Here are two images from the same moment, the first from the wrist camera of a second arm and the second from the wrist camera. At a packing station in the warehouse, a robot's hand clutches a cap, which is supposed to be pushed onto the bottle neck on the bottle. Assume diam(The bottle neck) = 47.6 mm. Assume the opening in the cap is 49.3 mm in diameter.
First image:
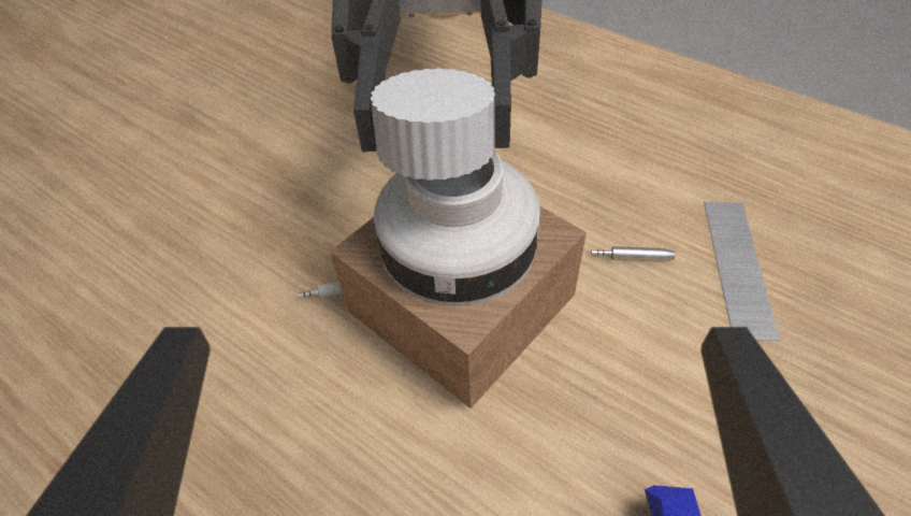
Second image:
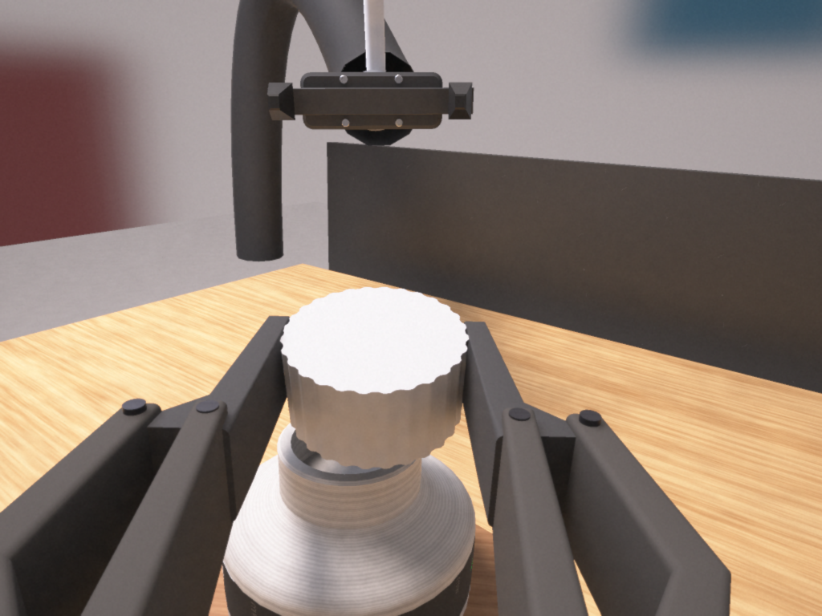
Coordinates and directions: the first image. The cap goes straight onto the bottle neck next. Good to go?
No. Tilt the cap's upper end 11.9° closer to the camera, pivoting on its bottom. Shift the cap 8.2 mm right. Then push it straight on.
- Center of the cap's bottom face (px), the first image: (435, 148)
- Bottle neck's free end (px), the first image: (454, 167)
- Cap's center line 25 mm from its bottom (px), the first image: (433, 98)
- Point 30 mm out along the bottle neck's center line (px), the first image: (451, 118)
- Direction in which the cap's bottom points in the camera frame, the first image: [0.02, 0.77, 0.63]
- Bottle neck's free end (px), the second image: (350, 437)
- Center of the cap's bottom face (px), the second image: (376, 403)
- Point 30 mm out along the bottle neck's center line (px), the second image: (350, 354)
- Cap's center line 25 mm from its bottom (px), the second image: (375, 339)
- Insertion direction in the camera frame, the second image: [-0.04, 0.94, 0.34]
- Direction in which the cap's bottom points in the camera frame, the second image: [-0.02, 0.85, 0.52]
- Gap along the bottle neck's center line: 12.9 mm
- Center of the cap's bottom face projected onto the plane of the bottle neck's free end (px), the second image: (375, 437)
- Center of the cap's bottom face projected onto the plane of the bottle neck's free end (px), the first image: (437, 168)
